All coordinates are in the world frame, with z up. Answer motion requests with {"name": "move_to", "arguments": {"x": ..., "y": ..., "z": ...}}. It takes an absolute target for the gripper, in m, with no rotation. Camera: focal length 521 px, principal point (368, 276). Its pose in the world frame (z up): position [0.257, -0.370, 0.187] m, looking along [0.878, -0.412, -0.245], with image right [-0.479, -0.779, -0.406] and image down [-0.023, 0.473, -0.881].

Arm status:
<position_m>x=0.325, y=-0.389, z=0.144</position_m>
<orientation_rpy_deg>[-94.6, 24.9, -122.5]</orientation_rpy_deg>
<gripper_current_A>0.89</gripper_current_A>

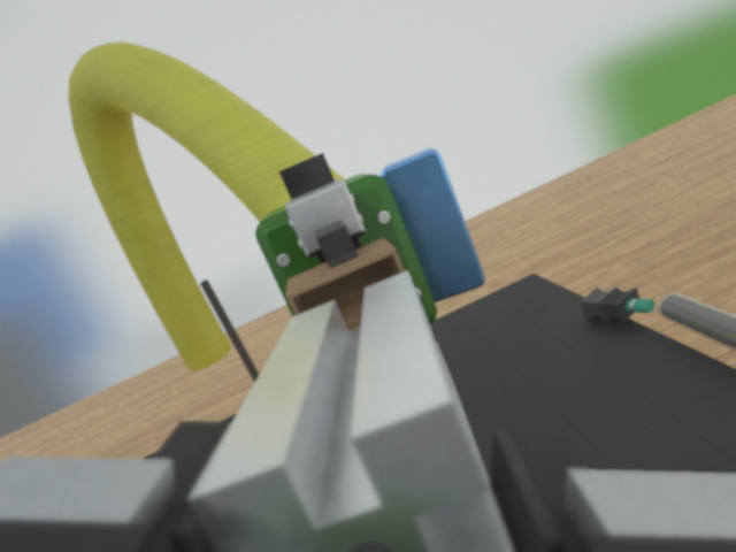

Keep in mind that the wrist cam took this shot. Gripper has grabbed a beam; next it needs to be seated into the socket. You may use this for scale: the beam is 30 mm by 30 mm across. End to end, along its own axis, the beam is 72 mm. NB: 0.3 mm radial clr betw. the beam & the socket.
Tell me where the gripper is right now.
x=0.325, y=-0.389, z=0.144

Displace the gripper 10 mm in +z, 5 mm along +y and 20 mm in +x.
{"name": "move_to", "arguments": {"x": 0.345, "y": -0.384, "z": 0.154}}

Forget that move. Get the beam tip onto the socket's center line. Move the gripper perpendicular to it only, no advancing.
{"name": "move_to", "arguments": {"x": 0.325, "y": -0.389, "z": 0.144}}
